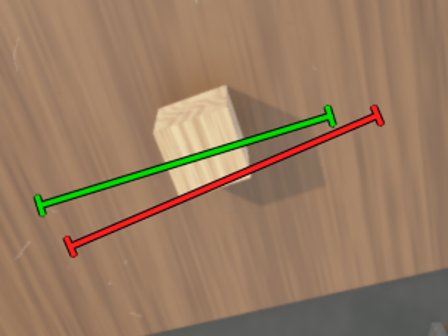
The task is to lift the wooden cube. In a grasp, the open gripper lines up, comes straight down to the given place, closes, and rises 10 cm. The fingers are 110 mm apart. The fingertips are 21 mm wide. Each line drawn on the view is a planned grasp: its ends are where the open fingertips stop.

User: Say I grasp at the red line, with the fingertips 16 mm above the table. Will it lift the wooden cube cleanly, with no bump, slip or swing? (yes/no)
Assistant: yes
